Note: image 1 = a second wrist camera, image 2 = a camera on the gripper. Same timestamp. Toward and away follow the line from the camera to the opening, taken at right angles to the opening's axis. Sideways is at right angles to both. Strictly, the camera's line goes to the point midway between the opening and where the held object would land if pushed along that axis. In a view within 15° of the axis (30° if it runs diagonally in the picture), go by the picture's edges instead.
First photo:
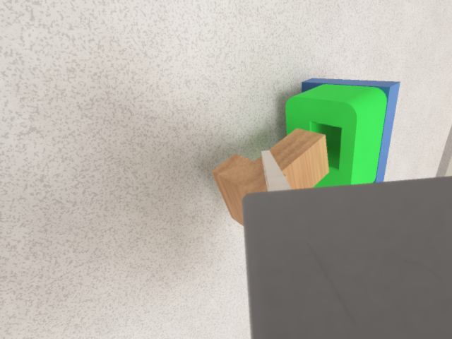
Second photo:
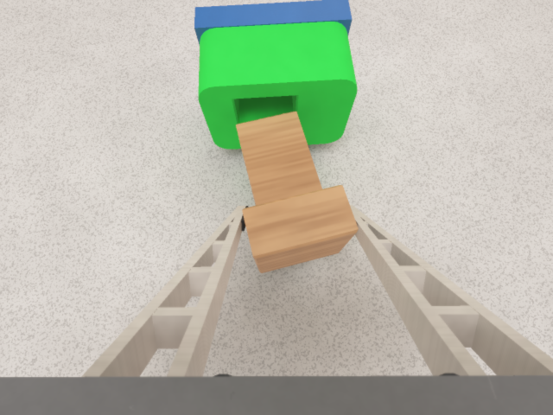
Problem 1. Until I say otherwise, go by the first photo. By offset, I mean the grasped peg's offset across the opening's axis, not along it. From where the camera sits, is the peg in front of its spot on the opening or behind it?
behind
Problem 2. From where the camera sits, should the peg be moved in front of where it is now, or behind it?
in front
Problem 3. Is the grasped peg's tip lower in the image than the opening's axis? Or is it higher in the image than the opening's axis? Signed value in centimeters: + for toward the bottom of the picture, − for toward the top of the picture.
-0.2
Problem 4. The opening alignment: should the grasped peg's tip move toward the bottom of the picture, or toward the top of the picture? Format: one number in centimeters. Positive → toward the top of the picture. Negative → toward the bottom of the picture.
-0.2
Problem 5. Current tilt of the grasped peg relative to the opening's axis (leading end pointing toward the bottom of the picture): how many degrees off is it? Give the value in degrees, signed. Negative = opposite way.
-8
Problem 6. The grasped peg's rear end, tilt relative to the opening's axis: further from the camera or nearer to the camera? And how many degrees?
7° further
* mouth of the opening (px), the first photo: (324,146)
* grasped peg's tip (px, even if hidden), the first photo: (313,149)
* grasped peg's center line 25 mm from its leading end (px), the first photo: (292,167)
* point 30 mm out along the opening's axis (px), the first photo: (299,161)
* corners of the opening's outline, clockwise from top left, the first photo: (310,122), (340,128), (338,170), (310,161)
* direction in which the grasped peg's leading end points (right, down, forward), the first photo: [0.74, -0.56, 0.36]
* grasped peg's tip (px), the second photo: (266,129)
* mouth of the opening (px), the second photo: (266,112)
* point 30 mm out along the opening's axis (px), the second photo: (268,158)
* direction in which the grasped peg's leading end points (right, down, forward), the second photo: [-0.25, -0.91, 0.32]
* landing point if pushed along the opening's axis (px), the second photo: (265,115)
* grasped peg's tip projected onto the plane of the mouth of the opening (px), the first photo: (321,145)
